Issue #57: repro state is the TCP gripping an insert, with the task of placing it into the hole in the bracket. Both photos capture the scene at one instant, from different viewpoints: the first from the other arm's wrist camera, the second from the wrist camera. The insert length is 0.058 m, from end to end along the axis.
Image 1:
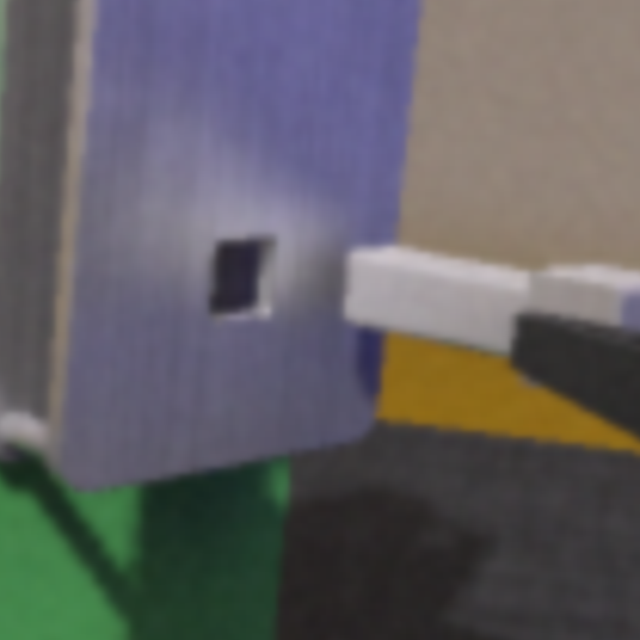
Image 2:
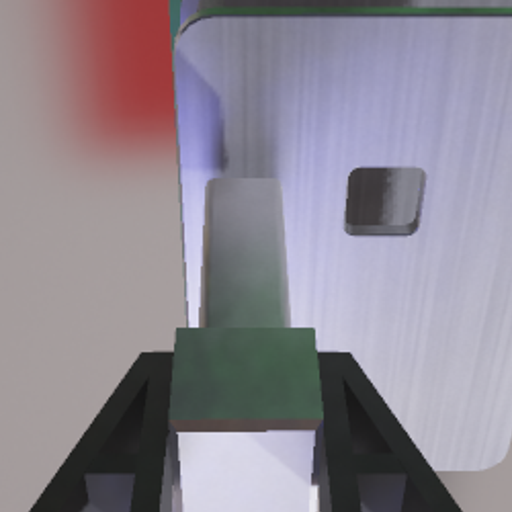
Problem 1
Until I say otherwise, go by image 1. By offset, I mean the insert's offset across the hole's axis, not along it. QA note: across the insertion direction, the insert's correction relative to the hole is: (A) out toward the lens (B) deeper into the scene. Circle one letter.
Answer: A
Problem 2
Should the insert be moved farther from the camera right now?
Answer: No
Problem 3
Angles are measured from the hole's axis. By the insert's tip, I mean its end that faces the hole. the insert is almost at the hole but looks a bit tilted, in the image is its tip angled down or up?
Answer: its tip is angled down.
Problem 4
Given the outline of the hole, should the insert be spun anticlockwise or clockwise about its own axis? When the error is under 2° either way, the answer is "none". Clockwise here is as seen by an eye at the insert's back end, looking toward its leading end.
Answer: none
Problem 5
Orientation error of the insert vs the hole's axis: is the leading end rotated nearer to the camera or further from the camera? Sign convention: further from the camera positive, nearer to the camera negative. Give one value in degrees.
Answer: 1
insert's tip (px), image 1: (372, 284)
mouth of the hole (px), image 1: (244, 278)
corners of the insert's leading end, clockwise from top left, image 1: (348, 249), (400, 246), (395, 317), (343, 323)
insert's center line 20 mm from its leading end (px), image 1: (461, 302)
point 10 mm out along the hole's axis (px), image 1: (288, 291)
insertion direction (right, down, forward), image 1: [-0.81, -0.20, 0.55]
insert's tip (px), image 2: (243, 210)
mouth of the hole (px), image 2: (384, 202)
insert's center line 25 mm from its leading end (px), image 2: (244, 304)
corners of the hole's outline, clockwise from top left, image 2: (349, 168), (426, 167), (417, 234), (343, 234)
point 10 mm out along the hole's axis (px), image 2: (391, 232)
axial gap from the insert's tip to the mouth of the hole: 0.5 cm
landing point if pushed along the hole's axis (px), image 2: (243, 195)
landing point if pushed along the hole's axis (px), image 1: (350, 278)
